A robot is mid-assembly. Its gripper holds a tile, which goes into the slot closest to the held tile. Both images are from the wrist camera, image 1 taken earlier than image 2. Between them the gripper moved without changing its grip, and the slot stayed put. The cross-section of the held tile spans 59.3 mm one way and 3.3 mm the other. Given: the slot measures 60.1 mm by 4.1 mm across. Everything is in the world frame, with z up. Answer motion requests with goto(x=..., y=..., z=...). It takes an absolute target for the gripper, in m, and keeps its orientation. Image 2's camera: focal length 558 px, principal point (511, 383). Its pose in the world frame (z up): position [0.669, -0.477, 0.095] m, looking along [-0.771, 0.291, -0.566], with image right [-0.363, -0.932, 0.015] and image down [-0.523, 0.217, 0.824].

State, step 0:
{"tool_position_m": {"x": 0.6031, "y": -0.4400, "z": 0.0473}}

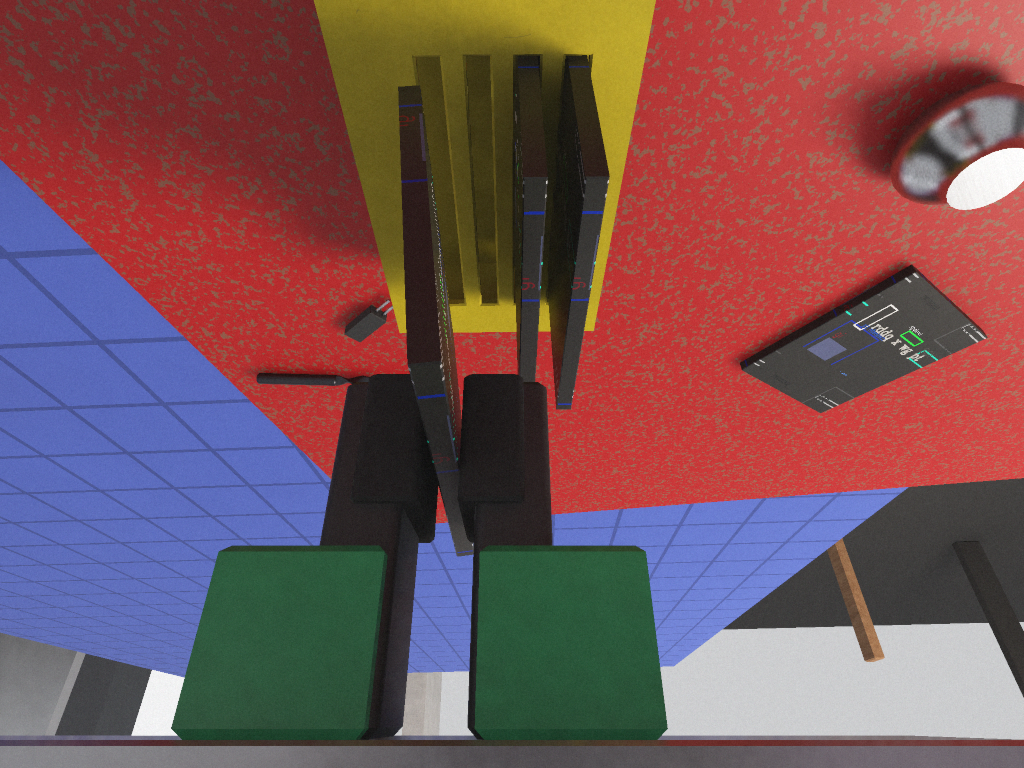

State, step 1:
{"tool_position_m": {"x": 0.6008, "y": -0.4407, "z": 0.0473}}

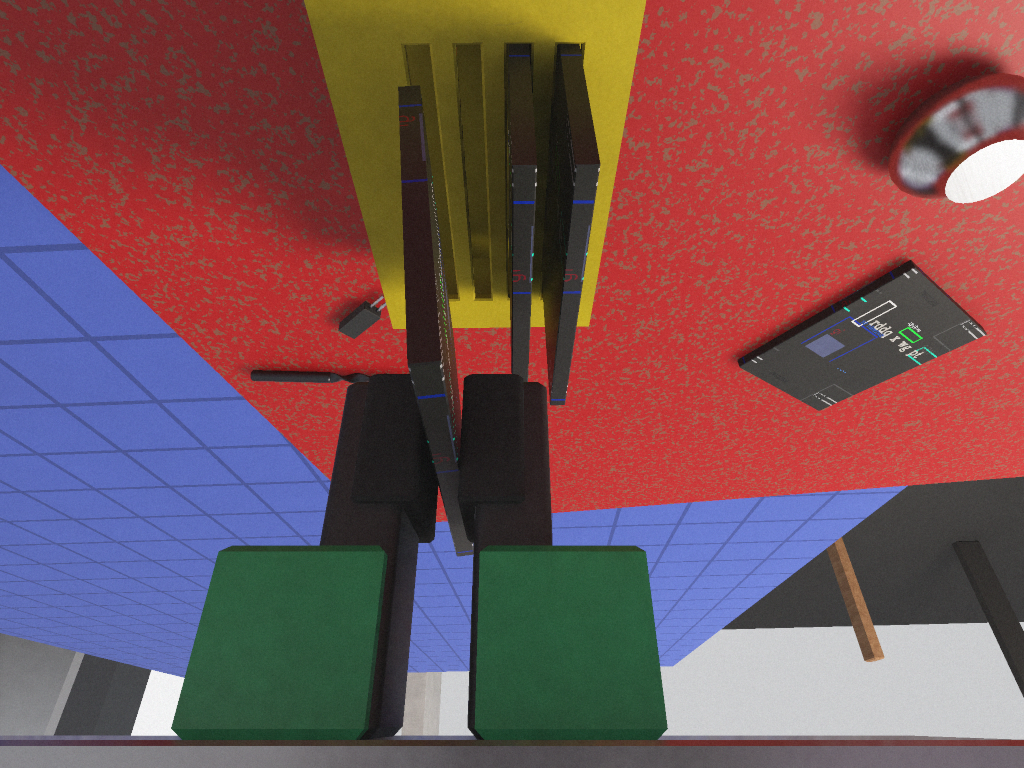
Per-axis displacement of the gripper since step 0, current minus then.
{"x": -0.0023, "y": -0.0007, "z": 0.0000}
